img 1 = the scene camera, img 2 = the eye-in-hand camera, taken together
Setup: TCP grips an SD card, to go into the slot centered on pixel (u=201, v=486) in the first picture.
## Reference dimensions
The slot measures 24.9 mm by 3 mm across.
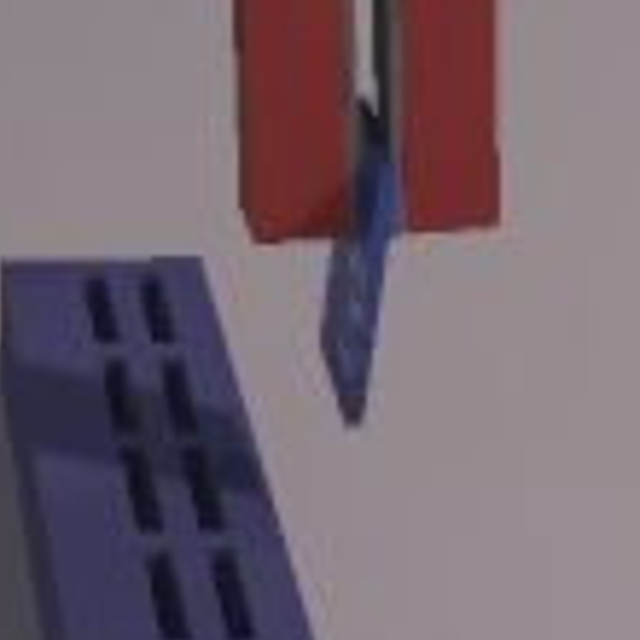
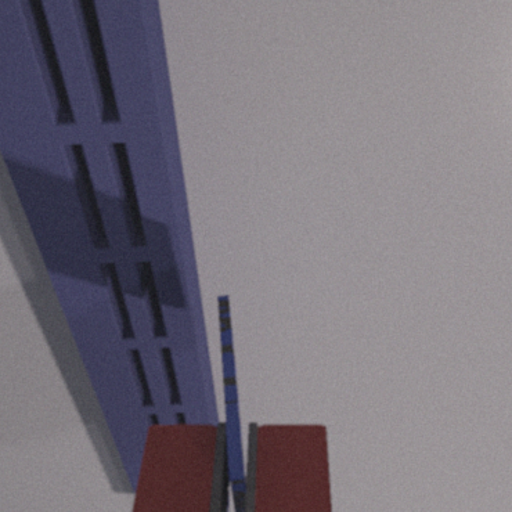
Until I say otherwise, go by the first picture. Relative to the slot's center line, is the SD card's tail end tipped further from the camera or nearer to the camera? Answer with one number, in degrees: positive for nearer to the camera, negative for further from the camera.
2
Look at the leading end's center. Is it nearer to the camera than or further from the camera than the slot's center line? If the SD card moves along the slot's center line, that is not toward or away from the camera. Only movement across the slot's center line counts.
Further
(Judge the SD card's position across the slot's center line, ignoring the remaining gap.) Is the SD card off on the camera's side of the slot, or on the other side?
the other side
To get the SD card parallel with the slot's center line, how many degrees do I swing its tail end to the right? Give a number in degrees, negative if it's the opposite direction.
-5
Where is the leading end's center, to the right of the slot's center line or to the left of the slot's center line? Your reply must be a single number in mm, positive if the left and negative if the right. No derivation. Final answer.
-15.8
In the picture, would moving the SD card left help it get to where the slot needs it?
Yes
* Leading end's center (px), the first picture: (339, 385)
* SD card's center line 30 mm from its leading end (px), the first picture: (372, 149)
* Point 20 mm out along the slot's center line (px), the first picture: (206, 328)
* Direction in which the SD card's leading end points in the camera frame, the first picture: [-0.13, 0.88, 0.45]
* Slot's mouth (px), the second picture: (151, 302)
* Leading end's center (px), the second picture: (227, 332)
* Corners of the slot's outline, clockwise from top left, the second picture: (135, 263), (150, 262), (166, 337), (153, 337)
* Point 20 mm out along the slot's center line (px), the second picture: (139, 388)
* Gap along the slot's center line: 11.2 mm
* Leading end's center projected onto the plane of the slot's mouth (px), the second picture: (228, 288)
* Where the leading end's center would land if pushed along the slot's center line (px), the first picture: (336, 472)
